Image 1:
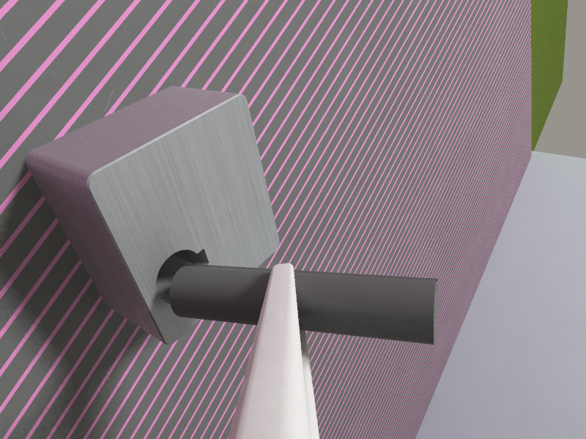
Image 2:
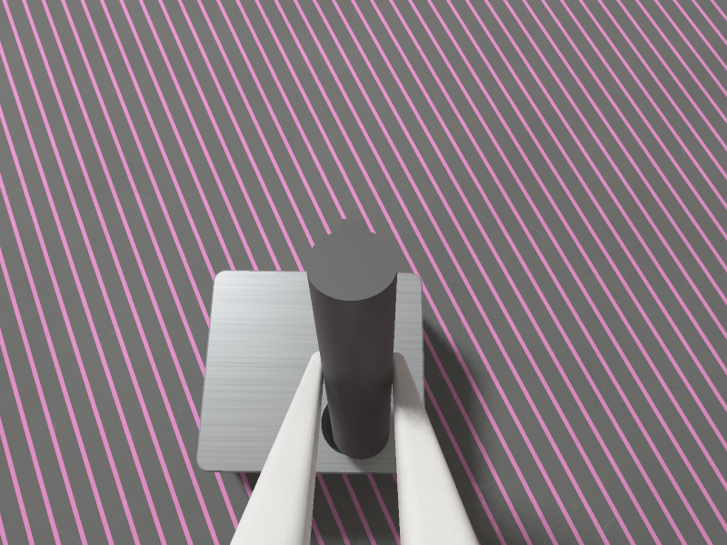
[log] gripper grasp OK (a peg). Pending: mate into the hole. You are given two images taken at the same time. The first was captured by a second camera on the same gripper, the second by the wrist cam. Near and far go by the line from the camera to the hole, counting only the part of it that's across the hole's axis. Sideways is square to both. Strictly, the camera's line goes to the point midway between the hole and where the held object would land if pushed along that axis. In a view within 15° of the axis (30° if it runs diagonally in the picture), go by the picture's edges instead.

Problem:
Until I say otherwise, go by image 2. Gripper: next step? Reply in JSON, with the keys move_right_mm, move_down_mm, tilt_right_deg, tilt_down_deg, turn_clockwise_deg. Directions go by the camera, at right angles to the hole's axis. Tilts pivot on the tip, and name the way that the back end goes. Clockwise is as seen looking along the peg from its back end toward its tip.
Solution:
{"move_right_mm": -2.9, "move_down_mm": -2.8, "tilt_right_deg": 2, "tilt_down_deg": 20, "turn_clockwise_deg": 0}
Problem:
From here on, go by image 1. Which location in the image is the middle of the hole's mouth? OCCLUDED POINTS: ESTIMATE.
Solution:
(180, 276)
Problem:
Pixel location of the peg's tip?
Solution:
(184, 291)
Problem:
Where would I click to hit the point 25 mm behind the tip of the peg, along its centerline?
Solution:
(246, 296)
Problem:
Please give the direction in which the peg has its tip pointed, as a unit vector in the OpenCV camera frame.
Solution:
[-0.94, -0.02, 0.35]
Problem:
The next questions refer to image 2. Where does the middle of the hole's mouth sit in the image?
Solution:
(352, 422)
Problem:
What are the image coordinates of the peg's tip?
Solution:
(361, 431)
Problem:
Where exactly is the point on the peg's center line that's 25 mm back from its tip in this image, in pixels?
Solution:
(359, 397)
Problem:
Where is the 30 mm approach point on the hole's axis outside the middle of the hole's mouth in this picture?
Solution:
(351, 418)
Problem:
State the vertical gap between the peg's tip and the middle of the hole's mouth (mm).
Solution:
4.5
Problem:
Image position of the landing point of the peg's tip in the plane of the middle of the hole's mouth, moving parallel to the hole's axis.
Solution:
(361, 431)
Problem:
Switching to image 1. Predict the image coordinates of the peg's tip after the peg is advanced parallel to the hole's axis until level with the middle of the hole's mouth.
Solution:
(177, 287)
